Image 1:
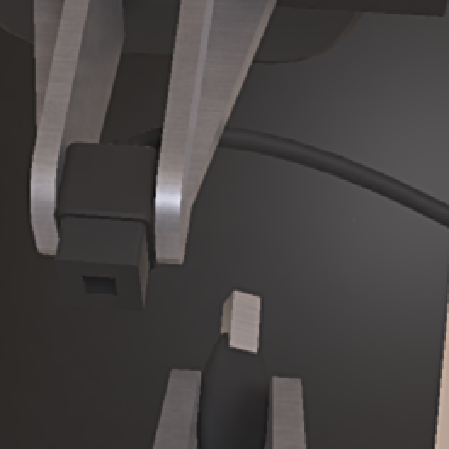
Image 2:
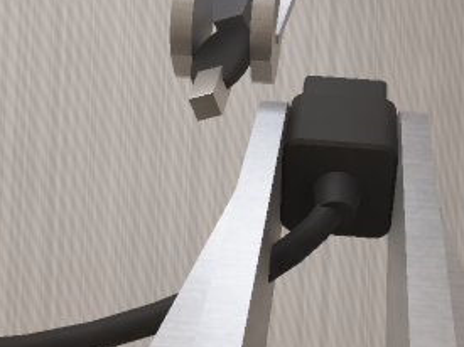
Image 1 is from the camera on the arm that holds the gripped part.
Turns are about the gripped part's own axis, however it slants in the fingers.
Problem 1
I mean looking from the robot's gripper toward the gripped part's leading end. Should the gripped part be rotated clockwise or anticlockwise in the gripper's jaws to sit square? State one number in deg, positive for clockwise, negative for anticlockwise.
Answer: -20
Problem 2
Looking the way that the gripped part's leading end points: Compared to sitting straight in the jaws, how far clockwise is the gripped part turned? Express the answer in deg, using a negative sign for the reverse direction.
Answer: 20
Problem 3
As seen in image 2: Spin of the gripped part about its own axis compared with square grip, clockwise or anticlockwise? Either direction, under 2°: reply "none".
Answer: Anticlockwise
